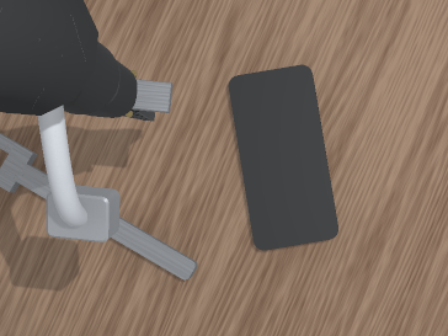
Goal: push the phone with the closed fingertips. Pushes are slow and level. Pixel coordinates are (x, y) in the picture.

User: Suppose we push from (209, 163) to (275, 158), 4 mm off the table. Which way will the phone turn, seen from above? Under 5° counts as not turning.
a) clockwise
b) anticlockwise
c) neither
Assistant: c
